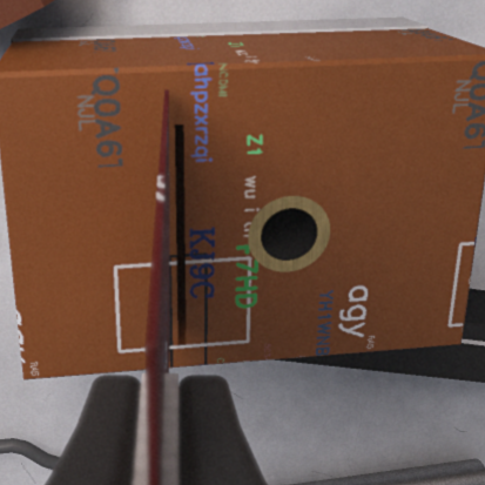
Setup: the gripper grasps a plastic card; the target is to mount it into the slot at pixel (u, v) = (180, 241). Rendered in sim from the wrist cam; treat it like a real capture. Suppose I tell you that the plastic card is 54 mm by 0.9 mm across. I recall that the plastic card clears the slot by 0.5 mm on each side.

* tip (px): (167,210)
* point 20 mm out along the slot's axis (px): (192,287)
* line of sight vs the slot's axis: 27.9°
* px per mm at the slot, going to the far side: 4.0
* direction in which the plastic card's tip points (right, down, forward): [0.00, -0.32, 0.95]
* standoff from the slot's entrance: 2.8 mm
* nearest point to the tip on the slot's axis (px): (182,247)
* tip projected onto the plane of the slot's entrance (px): (166,205)

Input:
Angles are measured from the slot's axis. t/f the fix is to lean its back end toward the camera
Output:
false

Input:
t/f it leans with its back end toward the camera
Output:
true

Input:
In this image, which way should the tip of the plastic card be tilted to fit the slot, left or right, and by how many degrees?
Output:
Left, 6.1 degrees

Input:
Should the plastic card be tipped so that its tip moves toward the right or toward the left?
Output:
Its tip should move toward the left.

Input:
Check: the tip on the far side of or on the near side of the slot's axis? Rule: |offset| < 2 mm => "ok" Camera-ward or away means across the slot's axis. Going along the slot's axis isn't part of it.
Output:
near side

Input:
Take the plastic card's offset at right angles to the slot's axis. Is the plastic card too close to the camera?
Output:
Yes.

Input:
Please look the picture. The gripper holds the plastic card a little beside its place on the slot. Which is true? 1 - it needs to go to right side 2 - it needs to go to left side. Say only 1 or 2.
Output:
1

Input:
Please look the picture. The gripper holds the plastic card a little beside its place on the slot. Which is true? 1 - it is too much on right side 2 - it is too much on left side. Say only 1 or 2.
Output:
2
